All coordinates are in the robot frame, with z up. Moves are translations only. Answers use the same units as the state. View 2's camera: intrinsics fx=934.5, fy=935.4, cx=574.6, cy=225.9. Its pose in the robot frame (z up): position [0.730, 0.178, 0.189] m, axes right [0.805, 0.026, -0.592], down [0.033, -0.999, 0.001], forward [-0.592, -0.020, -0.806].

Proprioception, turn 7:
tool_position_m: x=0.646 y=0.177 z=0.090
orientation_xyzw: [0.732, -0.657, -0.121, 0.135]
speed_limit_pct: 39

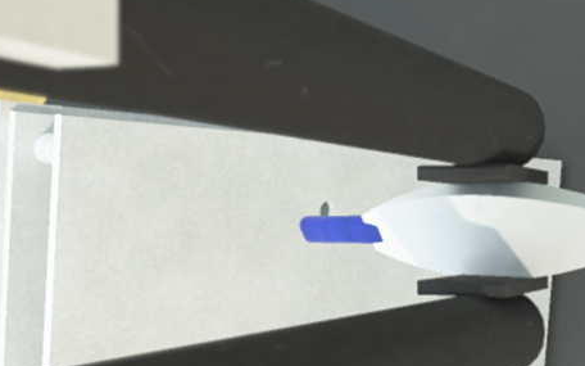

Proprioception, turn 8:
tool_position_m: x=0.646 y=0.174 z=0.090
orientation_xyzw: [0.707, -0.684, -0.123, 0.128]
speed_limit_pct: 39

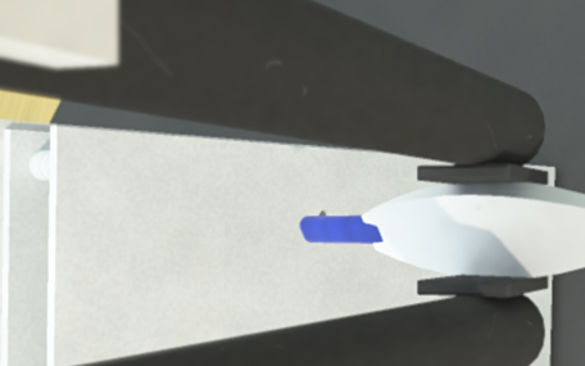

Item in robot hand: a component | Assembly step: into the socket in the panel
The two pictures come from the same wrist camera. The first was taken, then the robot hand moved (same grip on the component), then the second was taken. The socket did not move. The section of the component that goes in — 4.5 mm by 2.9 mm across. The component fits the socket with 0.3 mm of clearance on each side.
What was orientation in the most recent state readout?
[0.707, -0.684, -0.123, 0.128]
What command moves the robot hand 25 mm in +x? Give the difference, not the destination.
x=0.025 y=0.000 z=0.000
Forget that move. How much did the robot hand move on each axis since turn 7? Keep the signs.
x=0.000 y=-0.003 z=0.000
